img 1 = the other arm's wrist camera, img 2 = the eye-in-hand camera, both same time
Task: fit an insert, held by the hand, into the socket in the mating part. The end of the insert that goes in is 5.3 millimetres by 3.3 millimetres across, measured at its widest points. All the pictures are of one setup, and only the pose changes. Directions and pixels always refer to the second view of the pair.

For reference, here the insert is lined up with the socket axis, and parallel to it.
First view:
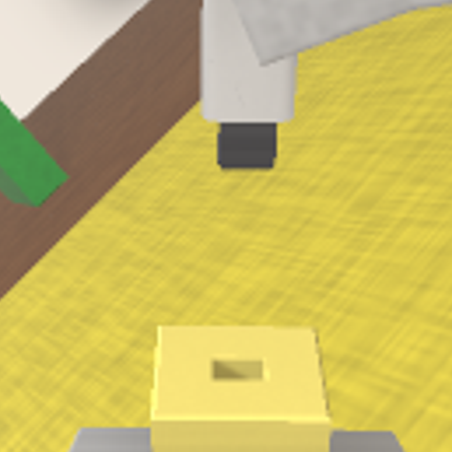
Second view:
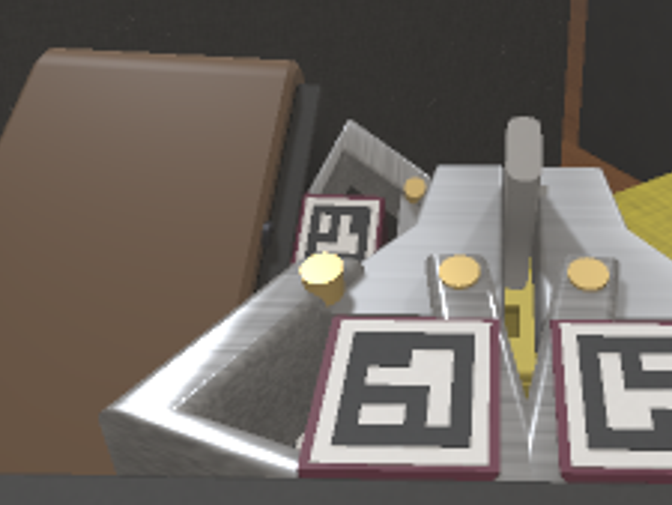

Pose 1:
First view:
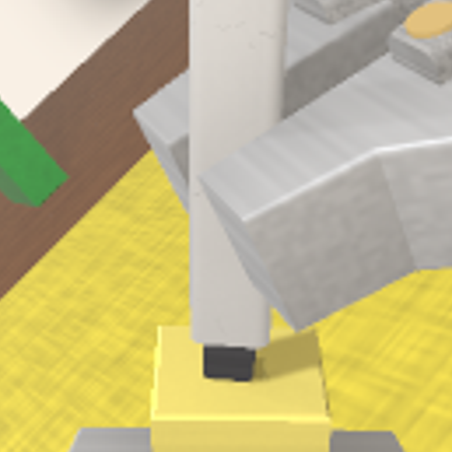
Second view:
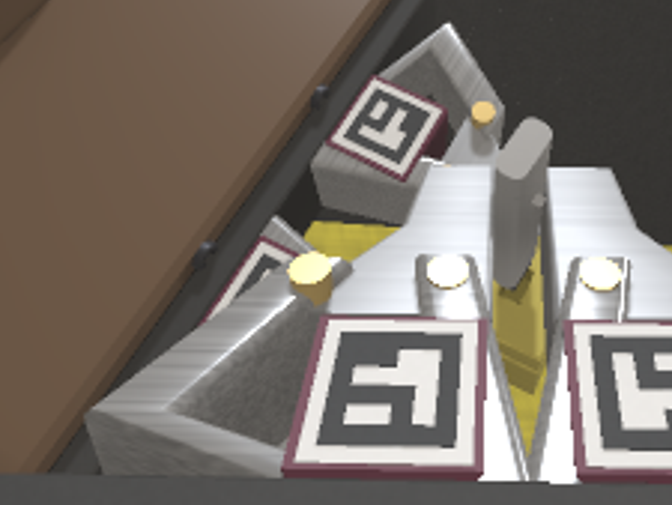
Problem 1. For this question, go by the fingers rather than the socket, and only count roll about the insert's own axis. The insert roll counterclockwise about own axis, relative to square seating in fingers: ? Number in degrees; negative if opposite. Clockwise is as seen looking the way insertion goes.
-31.7

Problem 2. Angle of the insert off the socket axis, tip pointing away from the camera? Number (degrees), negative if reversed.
0.0
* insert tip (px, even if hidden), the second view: (513, 273)
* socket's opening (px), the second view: (516, 282)
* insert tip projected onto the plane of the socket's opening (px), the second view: (513, 274)

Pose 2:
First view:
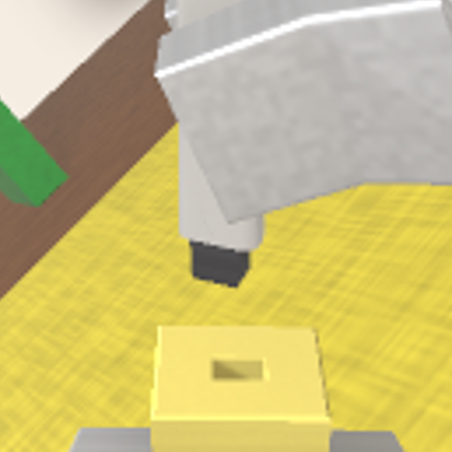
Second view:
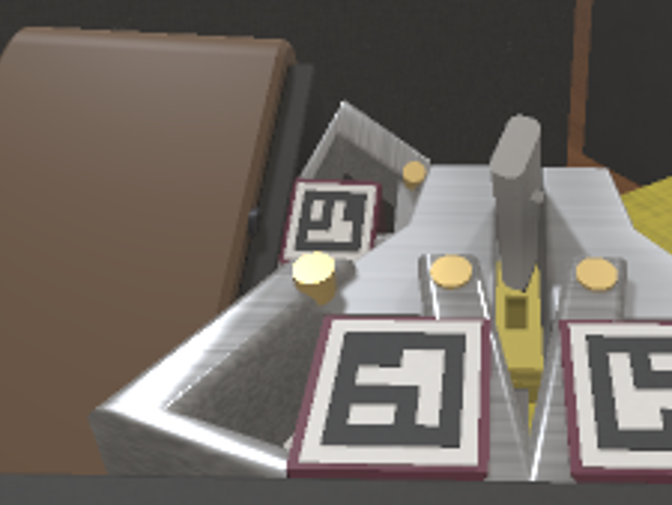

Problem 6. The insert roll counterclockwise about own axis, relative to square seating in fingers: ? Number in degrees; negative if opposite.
-21.4

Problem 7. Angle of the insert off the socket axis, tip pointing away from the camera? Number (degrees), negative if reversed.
0.3
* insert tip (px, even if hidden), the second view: (521, 275)
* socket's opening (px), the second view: (516, 313)
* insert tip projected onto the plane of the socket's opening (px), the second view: (519, 299)

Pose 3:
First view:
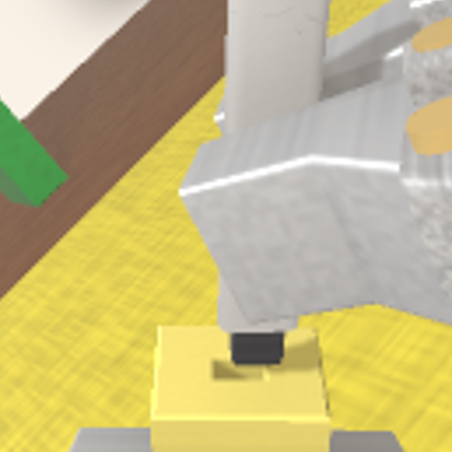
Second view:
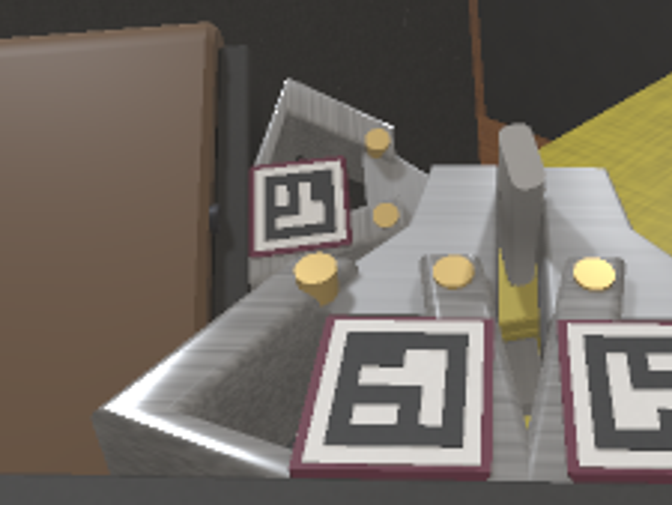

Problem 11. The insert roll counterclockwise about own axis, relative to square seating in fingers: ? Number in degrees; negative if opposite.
16.4

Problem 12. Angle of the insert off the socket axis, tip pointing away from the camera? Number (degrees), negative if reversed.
1.7
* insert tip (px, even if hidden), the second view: (515, 268)
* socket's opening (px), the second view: (515, 262)
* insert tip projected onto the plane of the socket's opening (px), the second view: (514, 272)
